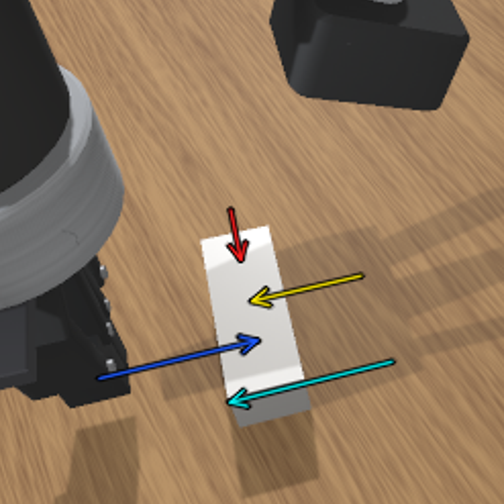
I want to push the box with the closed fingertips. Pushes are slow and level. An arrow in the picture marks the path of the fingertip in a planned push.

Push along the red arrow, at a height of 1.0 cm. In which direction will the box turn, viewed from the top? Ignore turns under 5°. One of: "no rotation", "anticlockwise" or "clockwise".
no rotation
